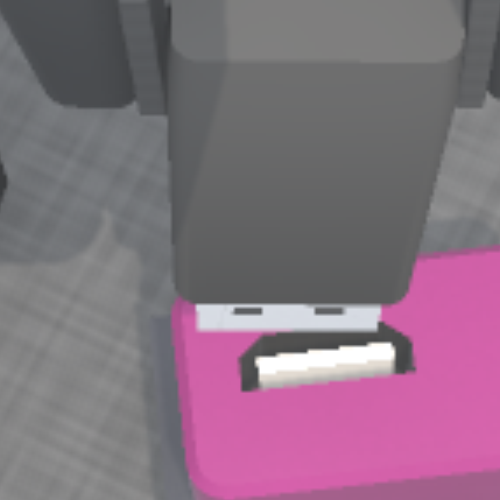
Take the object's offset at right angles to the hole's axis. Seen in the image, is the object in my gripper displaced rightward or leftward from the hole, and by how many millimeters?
Leftward, 3.0 mm

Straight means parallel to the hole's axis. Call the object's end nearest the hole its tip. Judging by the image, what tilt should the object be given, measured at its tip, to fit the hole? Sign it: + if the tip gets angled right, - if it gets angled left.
3.3°

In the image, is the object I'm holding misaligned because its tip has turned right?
No

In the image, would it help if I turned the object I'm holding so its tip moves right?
Yes

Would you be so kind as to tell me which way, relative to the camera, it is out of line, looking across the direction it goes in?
Away from the camera

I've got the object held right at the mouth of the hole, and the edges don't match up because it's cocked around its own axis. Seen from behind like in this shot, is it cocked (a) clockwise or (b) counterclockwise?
a

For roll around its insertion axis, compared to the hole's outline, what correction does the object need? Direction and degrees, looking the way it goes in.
Counterclockwise 6.4°

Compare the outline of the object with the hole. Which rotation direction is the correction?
Counterclockwise
